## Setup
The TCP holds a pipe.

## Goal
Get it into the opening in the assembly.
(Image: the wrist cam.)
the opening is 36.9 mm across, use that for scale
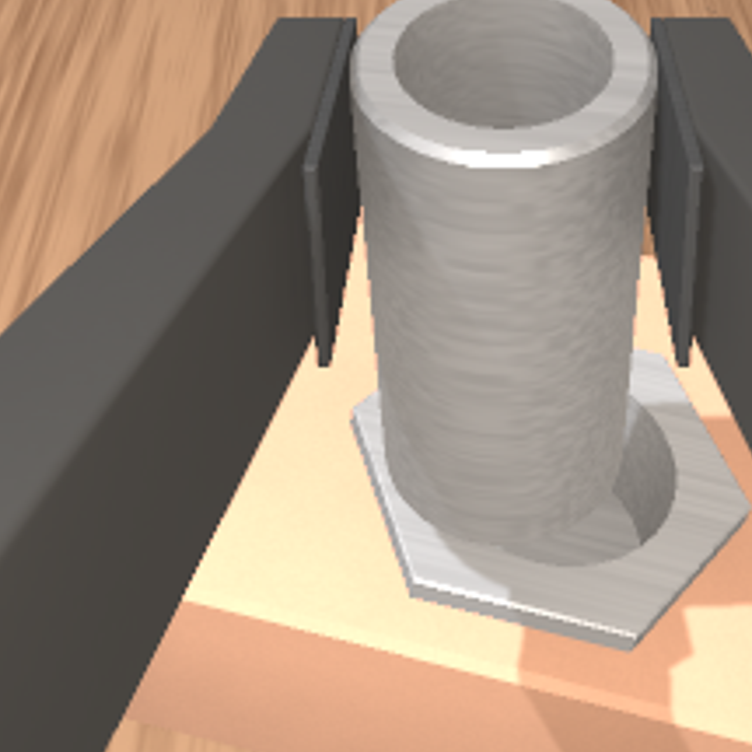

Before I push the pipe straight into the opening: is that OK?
No. Tilt the pipe's top 9° right and 6° to the far side, pivoting on its bottom. Shift the pipe 7 mm right and 11 mm to the far side. Then push it straight in.
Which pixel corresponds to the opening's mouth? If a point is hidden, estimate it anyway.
[552, 455]
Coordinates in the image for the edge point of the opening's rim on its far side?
[575, 365]
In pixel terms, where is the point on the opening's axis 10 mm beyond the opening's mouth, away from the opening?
[565, 409]
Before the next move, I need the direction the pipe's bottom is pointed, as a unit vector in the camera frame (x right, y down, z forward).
[0.00, 0.76, 0.66]
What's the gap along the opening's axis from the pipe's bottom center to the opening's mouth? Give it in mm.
13 mm
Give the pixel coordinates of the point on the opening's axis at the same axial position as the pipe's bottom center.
[570, 395]
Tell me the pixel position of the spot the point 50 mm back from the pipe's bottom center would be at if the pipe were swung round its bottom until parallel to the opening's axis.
[581, 149]
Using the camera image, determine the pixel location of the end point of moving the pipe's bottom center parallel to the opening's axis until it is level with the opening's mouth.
[487, 501]
